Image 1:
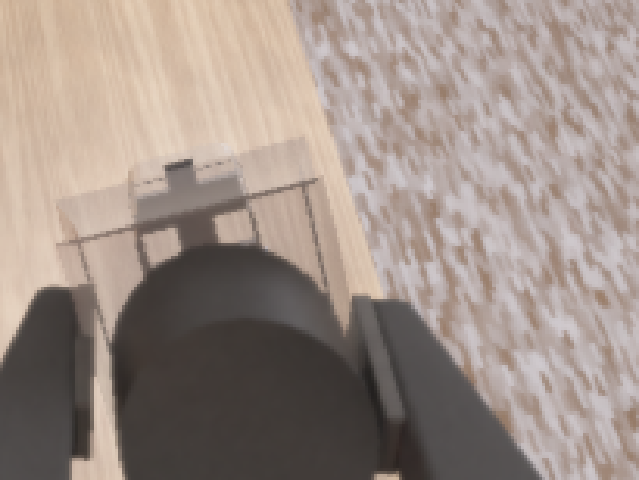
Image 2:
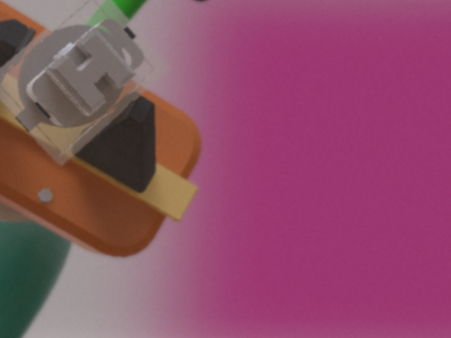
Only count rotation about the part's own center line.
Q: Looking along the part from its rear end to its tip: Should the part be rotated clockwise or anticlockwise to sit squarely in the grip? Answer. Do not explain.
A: Clockwise
